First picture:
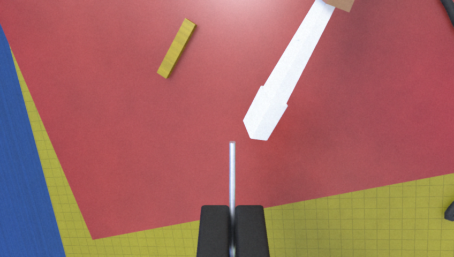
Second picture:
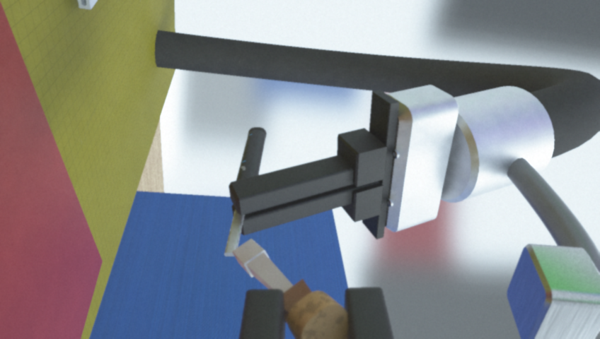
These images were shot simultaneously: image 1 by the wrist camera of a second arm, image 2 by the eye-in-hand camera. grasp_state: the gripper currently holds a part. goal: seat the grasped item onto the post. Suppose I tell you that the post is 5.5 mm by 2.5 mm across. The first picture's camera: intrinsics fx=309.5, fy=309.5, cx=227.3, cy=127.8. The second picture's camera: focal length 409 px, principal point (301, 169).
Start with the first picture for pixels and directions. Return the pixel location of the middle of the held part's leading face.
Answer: (254, 130)
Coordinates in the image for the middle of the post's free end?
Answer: (232, 142)
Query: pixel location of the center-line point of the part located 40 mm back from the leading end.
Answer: (310, 30)
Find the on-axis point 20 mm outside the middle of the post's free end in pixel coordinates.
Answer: (232, 91)
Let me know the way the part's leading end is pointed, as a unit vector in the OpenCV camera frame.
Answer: [-0.36, 0.74, 0.57]
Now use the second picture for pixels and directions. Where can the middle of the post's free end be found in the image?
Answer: (230, 254)
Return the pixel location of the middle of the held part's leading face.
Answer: (245, 250)
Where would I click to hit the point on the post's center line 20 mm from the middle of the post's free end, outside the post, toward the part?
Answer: (222, 289)
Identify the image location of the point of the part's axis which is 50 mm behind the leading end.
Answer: (294, 299)
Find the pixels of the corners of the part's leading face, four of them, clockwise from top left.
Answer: (231, 251), (251, 238), (258, 250), (239, 263)
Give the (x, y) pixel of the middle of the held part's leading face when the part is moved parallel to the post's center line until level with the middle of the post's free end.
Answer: (247, 241)
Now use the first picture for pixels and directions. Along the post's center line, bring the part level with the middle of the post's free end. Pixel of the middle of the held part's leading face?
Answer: (254, 146)
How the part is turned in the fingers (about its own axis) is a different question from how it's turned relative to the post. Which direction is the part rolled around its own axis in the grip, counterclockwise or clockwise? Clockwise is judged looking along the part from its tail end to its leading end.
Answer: counterclockwise
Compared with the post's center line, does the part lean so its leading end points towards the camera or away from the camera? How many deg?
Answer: away, 29 degrees
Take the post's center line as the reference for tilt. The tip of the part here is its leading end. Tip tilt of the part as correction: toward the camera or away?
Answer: As correction, the tip should be tilted 29° toward the camera.
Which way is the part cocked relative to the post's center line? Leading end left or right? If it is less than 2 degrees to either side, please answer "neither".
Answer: left
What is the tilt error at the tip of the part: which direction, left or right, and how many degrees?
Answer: Left, 23°
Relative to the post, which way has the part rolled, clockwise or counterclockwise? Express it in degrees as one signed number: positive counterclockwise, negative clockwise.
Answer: 20
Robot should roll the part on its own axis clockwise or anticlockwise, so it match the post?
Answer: clockwise
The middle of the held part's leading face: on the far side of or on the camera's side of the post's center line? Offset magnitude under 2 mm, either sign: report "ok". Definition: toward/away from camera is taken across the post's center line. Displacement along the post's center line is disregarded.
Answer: camera's side
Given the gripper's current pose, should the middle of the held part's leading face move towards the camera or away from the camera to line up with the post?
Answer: away
